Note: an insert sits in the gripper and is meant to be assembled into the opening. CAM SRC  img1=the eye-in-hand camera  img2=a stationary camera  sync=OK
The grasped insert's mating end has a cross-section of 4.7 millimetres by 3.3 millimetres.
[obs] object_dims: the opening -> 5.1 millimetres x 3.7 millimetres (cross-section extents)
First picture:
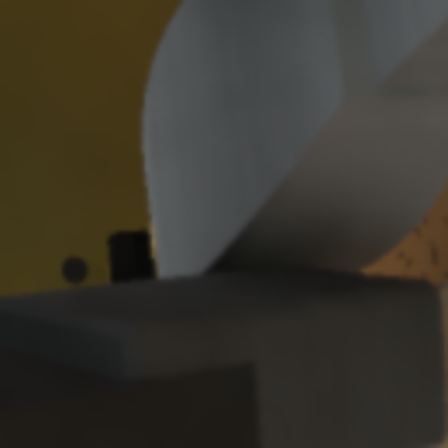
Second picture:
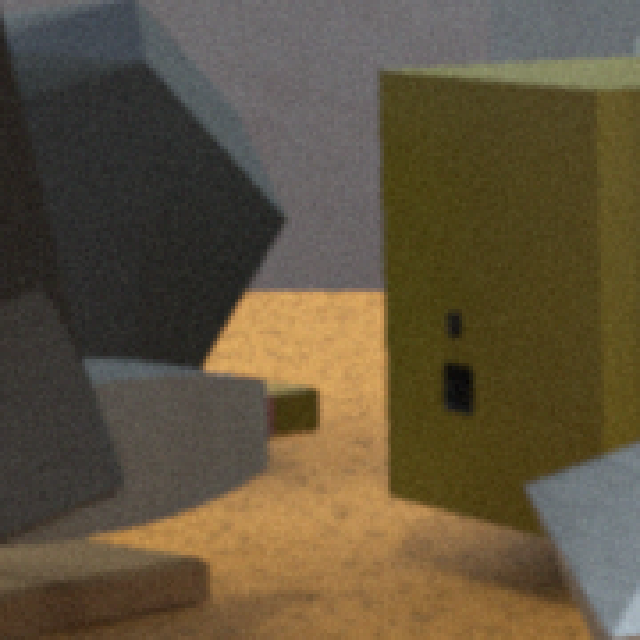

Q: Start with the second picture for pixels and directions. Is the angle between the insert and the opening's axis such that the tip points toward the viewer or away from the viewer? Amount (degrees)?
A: away, 16 degrees
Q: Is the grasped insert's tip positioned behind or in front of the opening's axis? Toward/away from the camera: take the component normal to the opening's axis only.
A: in front
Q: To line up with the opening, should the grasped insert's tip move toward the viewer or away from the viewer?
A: away
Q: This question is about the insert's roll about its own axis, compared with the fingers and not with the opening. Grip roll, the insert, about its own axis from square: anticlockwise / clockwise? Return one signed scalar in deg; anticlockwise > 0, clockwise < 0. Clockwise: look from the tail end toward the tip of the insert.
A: 0
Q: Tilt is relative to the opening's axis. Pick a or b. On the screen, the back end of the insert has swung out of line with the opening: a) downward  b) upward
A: a
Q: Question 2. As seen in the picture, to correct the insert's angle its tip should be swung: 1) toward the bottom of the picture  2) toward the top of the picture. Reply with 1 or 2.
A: 1
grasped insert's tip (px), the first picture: (175, 252)
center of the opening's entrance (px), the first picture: (133, 265)
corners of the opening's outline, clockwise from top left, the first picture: (106, 232), (153, 228), (159, 297), (113, 301)
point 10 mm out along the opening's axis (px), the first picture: (167, 267)
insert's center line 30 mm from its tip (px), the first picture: (326, 82)
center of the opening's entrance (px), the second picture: (458, 388)
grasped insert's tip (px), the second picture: (298, 406)
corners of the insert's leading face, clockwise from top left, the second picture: (275, 380), (320, 386), (320, 432), (275, 426)
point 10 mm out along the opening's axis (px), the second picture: (327, 402)
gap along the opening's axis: 12.7 mm
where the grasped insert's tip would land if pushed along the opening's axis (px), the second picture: (464, 388)
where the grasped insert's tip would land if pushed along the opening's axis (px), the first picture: (130, 250)
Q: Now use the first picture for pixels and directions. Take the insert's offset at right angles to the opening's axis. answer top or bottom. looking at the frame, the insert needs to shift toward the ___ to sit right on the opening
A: bottom
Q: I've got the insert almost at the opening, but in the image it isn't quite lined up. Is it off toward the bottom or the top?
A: top
